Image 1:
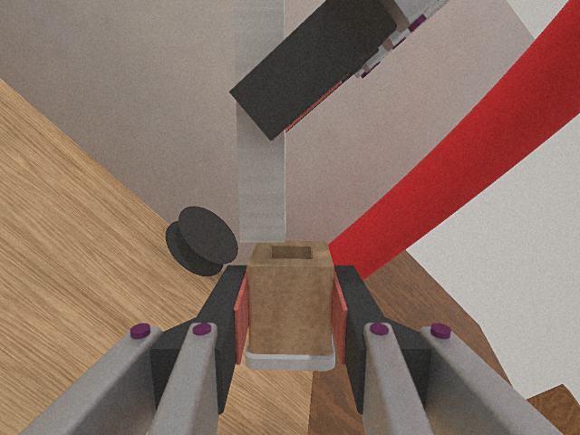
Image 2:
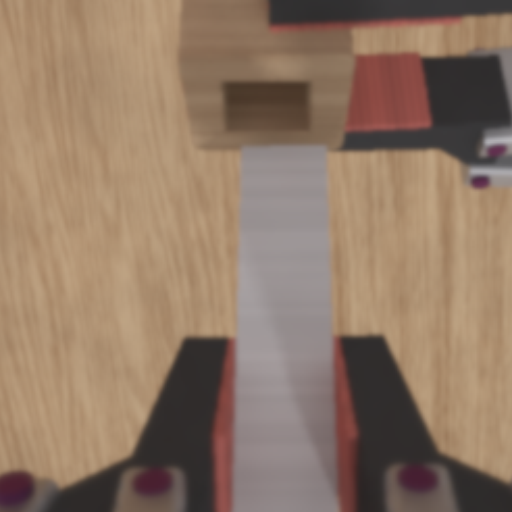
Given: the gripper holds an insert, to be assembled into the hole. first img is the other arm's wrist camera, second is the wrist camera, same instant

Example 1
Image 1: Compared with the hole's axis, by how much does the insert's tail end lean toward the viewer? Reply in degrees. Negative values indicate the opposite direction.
-0.3
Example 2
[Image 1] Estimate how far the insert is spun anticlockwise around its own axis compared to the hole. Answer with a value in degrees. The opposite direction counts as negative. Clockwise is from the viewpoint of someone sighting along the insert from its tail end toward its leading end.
+1.0
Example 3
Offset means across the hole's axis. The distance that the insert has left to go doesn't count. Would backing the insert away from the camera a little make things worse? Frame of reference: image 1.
No
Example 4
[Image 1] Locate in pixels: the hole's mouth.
(290, 251)
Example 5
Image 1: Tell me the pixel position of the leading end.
(264, 236)
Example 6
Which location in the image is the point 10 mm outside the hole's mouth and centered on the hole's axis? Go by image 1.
(291, 226)
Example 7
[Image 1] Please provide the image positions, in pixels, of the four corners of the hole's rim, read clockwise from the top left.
(271, 245), (310, 245), (312, 258), (268, 258)
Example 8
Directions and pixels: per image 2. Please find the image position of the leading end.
(283, 167)
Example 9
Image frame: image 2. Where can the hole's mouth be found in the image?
(266, 108)
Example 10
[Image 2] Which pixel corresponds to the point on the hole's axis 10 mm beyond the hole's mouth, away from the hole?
(266, 155)
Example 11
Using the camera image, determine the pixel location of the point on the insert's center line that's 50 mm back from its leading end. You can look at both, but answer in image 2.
(285, 431)
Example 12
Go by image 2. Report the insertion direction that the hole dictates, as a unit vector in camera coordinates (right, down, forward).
[-0.01, -0.91, 0.42]
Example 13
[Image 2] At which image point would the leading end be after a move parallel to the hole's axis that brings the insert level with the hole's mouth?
(283, 137)
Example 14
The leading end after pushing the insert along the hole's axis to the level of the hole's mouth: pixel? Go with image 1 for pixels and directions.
(264, 254)
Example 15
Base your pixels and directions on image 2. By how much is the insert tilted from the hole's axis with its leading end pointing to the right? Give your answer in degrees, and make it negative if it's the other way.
+0.3
